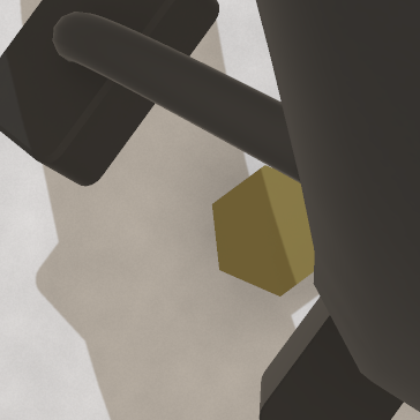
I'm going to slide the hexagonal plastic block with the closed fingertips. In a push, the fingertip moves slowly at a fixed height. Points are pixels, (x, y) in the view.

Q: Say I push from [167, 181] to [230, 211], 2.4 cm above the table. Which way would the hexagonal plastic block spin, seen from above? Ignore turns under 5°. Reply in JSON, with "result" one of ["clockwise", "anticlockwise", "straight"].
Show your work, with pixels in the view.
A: In the view, it goes mostly right.
The center of mass is at [272, 231].
The push's line passes through the center of mass.
Pushing right, through the center of mass, slides it with almost no turn.
Answer: {"result": "straight"}
